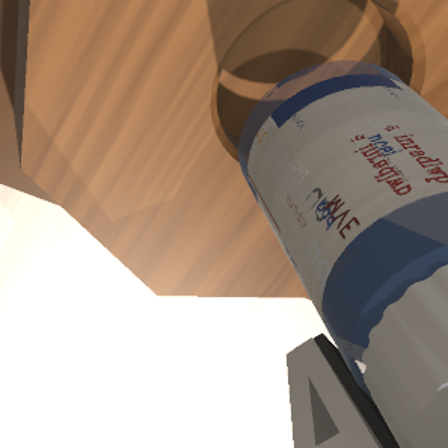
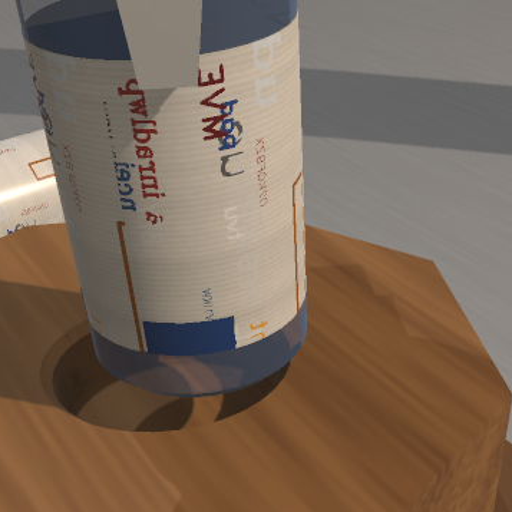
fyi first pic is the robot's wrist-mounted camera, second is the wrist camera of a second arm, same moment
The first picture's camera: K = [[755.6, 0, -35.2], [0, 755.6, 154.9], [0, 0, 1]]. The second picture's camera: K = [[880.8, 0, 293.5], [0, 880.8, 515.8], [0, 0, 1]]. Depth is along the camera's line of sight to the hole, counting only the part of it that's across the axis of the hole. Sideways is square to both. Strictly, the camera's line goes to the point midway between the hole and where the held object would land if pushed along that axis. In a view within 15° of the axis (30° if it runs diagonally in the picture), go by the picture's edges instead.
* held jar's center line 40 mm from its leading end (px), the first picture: (435, 276)
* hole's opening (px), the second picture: (166, 357)
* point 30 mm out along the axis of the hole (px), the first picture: (401, 172)

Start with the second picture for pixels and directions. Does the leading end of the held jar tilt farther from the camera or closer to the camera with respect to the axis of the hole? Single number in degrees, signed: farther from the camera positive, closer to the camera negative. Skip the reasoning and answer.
2
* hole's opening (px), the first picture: (316, 89)
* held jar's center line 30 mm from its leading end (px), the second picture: (175, 130)
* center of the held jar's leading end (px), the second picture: (202, 342)
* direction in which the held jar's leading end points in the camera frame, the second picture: [0.04, 0.72, 0.70]

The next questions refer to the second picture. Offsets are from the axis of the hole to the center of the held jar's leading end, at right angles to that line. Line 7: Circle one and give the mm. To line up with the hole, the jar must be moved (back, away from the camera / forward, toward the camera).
Back, away from the camera, 4.3 mm

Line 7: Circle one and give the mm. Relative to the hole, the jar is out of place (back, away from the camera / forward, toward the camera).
Forward, toward the camera, 4.3 mm
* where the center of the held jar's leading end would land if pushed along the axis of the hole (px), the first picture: (312, 124)
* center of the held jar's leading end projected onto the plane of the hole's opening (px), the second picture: (205, 369)
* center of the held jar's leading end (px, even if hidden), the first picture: (322, 135)
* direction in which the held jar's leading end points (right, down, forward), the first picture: [0.04, -0.49, 0.87]
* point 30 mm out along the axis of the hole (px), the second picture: (138, 155)
